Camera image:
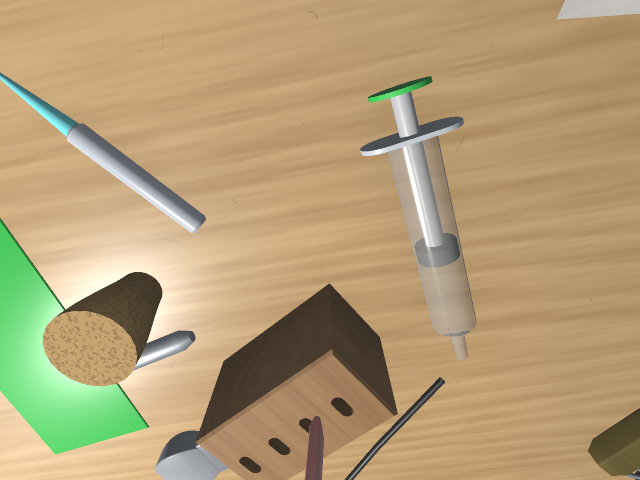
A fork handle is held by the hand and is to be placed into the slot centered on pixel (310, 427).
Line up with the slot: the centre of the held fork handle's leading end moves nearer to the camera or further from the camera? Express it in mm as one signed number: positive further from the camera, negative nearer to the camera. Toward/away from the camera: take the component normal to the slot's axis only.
10.8

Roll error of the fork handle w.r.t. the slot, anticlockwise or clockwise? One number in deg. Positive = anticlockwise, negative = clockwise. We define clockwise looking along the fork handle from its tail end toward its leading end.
-30

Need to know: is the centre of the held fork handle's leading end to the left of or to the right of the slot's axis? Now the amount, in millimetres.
right, 2.4 mm

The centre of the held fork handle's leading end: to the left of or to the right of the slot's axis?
right

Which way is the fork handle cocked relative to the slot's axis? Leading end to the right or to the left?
right

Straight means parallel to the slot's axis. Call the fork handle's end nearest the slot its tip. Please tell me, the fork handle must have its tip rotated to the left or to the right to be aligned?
To the left.

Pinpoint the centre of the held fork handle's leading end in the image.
(317, 421)

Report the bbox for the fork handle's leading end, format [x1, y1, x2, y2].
[313, 415, 322, 427]

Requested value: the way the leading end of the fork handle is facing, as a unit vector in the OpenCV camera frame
[0.06, -0.39, 0.92]

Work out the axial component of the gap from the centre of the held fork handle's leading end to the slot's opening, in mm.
7.7 mm

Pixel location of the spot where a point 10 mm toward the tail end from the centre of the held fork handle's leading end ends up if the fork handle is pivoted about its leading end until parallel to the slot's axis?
(317, 450)

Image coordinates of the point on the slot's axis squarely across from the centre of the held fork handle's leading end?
(309, 447)
